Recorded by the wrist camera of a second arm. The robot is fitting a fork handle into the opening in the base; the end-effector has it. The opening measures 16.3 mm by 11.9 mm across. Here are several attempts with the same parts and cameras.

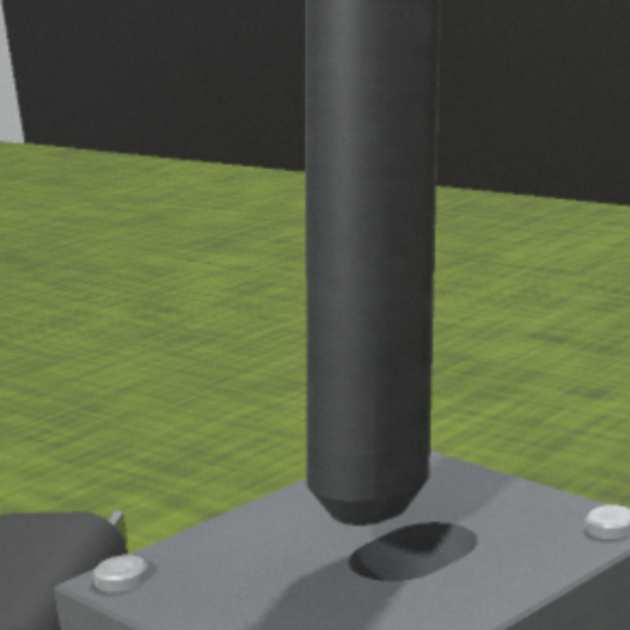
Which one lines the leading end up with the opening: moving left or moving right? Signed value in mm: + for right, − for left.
4.7

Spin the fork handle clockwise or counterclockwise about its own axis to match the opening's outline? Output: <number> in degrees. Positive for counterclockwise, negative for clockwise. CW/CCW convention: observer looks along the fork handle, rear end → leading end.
0

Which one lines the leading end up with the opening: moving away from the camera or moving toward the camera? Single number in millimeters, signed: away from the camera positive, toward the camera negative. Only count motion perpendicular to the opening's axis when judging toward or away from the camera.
0.8

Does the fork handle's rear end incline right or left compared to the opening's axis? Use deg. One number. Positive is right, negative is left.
5
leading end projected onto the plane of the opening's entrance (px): (372, 557)
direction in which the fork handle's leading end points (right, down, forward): [-0.04, 0.96, 0.29]
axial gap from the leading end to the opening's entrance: 5.7 mm

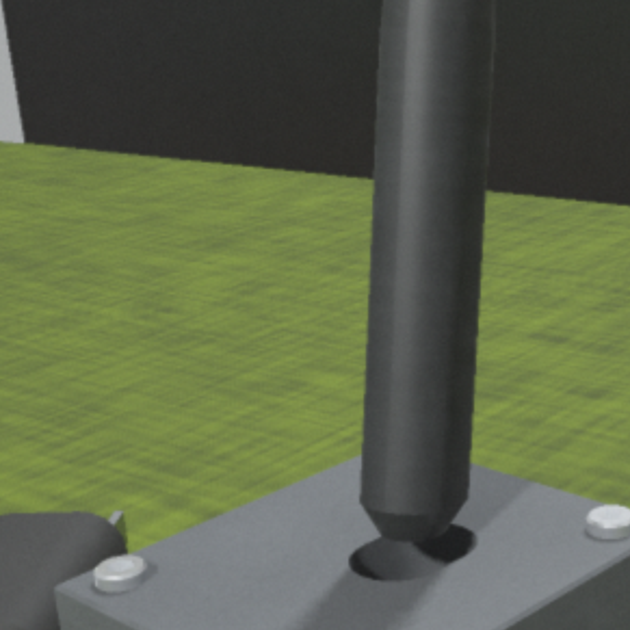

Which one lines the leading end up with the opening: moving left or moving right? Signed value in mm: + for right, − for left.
-0.1

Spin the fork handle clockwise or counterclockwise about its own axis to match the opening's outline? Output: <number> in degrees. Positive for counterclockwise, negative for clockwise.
-19

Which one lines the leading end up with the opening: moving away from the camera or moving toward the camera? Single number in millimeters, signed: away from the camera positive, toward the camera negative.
-0.6

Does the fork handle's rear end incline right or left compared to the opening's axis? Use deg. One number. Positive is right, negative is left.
7
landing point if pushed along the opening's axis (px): (414, 548)
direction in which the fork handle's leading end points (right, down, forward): [-0.06, 0.98, 0.18]
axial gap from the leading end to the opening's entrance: 2.1 mm

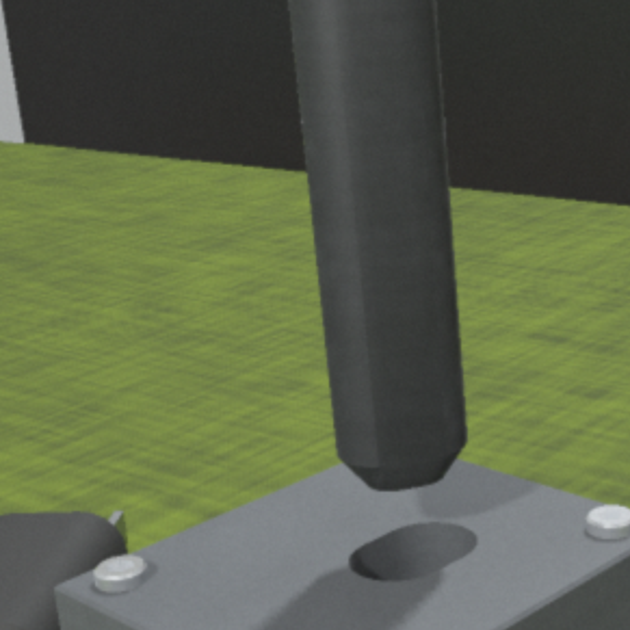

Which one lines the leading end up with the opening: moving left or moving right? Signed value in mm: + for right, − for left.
0.3

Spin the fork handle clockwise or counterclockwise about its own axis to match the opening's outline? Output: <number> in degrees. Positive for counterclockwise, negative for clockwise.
30

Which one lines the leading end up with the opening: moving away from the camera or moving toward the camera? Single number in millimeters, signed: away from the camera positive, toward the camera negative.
-0.3

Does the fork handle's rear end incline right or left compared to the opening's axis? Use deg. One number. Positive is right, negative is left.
0
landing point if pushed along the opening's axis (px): (411, 549)
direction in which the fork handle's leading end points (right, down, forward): [0.06, 0.94, 0.34]
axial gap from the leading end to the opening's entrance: 8.9 mm

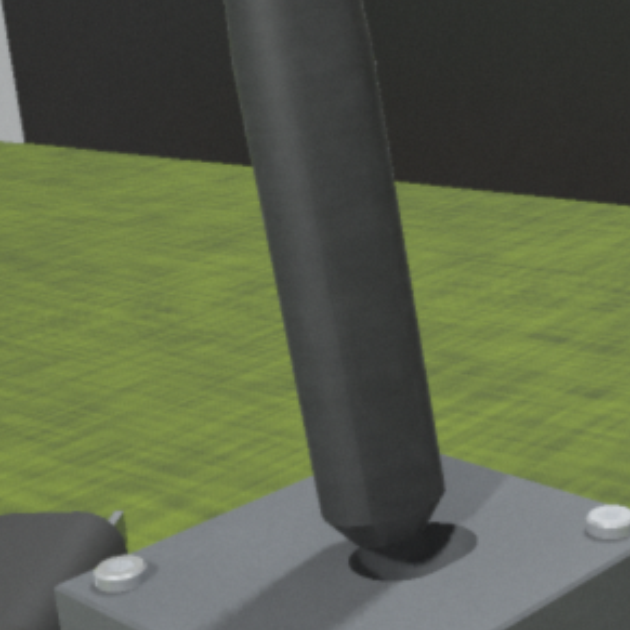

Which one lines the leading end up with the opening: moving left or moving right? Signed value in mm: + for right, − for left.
2.6

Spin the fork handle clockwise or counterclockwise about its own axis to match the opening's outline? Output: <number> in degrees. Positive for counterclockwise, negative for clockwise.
18

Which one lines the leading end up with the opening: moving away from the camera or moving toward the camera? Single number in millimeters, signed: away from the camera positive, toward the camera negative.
-2.9

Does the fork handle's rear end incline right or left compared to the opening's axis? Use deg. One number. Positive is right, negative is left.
-5
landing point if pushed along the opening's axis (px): (390, 542)
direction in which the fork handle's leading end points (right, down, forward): [0.14, 0.93, 0.33]
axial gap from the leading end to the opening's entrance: 1.3 mm

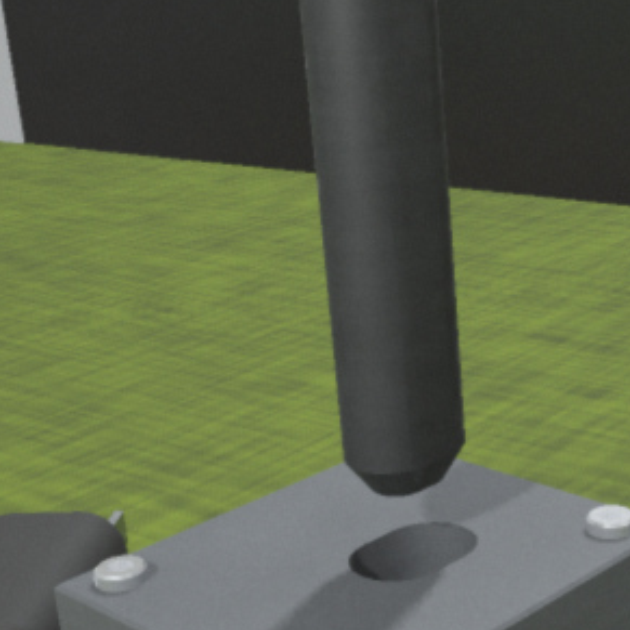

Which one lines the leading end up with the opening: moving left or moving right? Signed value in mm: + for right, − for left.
0.0

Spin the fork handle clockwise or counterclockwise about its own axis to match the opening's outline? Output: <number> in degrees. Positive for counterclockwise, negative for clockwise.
0

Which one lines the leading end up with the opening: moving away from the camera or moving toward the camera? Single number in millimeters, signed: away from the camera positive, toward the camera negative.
0.0

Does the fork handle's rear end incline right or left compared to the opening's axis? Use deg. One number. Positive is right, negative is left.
0
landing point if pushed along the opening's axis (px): (413, 550)
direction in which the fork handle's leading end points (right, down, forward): [0.05, 0.94, 0.34]
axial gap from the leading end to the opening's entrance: 8.7 mm

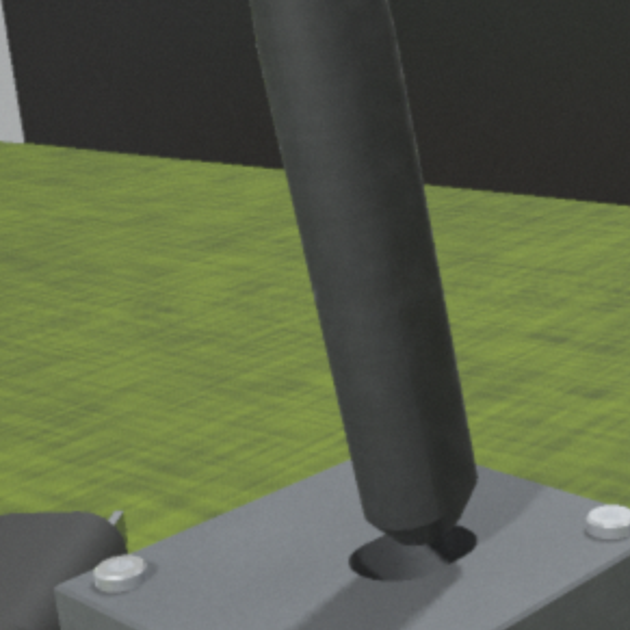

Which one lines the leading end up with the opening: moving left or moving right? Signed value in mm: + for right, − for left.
-1.8

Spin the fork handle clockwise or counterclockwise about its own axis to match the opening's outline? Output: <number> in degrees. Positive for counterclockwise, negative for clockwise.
-10

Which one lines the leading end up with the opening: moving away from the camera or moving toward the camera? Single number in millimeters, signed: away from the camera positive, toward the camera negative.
1.9

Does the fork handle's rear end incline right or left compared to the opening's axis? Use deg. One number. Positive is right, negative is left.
-6
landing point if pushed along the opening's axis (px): (429, 556)
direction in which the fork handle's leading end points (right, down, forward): [0.15, 0.89, 0.44]
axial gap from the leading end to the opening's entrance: 4.0 mm

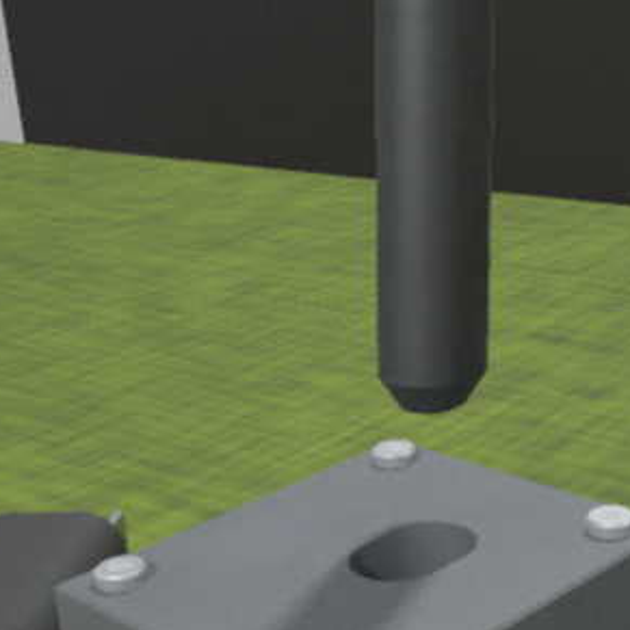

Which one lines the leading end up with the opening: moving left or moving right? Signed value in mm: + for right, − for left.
-3.6

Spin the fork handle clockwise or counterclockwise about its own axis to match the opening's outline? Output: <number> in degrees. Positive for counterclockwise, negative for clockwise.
-11

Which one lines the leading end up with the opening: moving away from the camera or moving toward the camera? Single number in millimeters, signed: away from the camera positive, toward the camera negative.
-10.7

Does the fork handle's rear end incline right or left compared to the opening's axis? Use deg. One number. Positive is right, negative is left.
4
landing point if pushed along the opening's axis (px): (441, 510)
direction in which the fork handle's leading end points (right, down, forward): [-0.02, 0.96, 0.28]
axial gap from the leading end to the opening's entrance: 13.9 mm

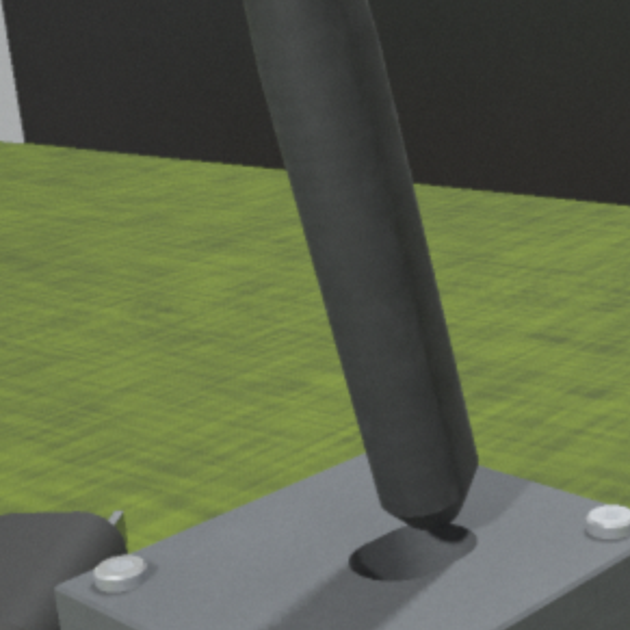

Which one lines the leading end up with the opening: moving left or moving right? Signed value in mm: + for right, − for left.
-3.1

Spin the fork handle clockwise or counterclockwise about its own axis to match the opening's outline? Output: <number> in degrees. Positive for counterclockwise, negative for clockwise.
-26

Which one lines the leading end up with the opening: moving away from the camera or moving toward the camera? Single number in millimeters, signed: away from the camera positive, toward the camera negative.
-4.6

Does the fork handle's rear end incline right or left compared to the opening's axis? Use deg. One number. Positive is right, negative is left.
-9
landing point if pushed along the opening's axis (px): (438, 531)
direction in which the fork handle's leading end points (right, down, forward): [0.19, 0.86, 0.48]
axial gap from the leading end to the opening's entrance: 3.1 mm
